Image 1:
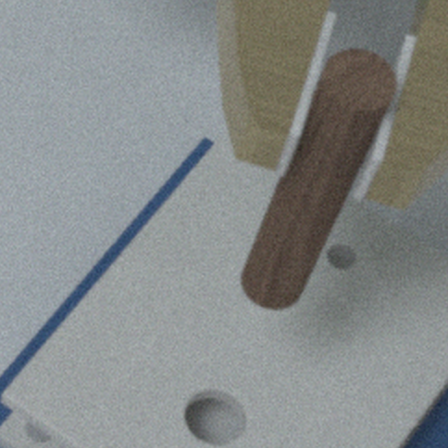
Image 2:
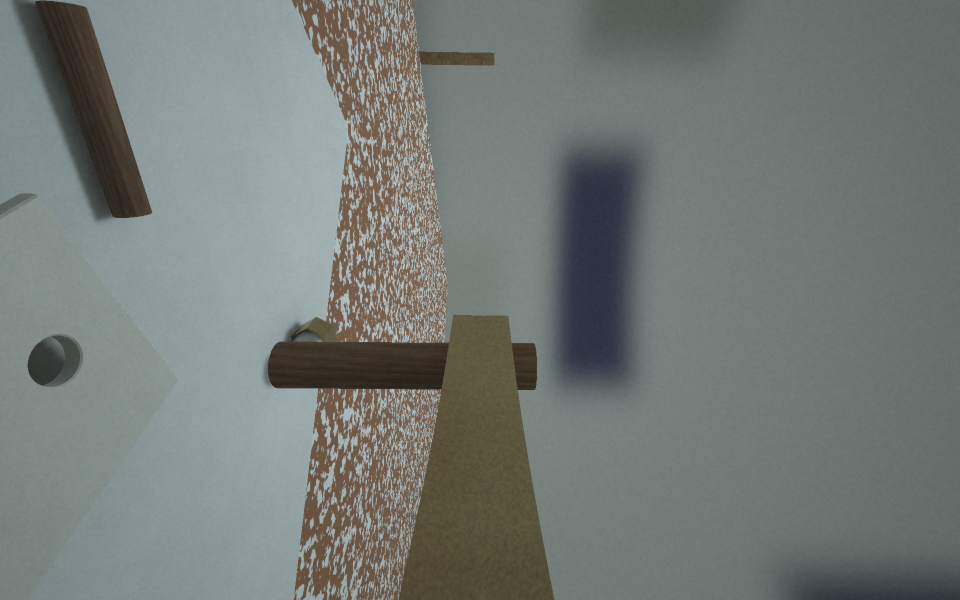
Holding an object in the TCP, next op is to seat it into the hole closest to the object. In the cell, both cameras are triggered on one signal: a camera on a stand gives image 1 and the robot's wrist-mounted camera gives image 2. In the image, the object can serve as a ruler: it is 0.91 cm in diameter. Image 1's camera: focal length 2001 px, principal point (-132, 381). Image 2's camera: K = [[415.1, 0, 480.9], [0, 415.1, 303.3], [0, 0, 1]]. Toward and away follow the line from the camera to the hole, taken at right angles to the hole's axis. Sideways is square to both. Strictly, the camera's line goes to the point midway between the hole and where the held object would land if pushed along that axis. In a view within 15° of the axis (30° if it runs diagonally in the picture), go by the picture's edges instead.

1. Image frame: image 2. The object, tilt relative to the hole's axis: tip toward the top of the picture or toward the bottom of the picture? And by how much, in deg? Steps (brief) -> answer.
Tip at (279, 364)
30 mm back along its center line: (433, 365)
If it were straight, that would be at (433, 366)
The difference has a component of 1.1 px toward the top of the picture
At about 5.17 px/mm, that's 1.1 / 5.17 = 0.2 mm
Its back end leans asin(0.2 / 30) = 0° that way
Answer: 0°
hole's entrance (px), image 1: (215, 416)
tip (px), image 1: (272, 282)
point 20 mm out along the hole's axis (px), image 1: (239, 359)
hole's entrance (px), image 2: (57, 361)
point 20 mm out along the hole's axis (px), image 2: (159, 362)
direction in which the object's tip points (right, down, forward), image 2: [-1.00, -0.01, 0.00]
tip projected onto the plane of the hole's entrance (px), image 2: (56, 361)
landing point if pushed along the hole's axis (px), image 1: (216, 415)

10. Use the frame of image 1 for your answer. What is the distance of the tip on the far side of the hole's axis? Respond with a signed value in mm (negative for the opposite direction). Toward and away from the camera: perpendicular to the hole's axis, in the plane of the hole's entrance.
0.1
